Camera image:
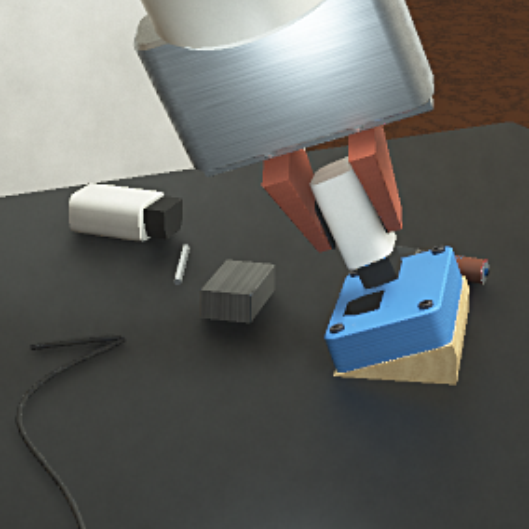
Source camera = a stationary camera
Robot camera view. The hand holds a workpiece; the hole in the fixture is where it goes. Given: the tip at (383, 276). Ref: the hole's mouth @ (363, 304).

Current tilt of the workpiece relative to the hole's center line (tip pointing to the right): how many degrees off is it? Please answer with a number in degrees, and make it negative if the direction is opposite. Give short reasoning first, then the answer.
Tip at (383, 276)
30 mm back along its center line: (351, 208)
If it were straight, that would be at (358, 206)
The difference has a component of 7.3 px to the left
At about 2.62 px/mm, that's 7.3 / 2.62 = 2.8 mm
Its tail end leans asin(2.8 / 30) = 5° that way, so its tip points to the right
So: 5

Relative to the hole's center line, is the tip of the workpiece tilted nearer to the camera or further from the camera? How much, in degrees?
nearer, 2°

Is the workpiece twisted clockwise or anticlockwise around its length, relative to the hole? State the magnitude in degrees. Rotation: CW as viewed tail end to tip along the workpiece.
anticlockwise, 1°

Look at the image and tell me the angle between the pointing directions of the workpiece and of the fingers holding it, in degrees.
20°

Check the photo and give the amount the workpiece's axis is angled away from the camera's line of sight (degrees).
74°

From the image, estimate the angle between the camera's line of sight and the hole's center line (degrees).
72°

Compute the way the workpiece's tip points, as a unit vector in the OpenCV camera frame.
[0.41, 0.88, 0.25]

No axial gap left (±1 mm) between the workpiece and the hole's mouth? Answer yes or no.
no

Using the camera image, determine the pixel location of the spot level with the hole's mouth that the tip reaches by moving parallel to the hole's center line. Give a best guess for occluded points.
(389, 292)
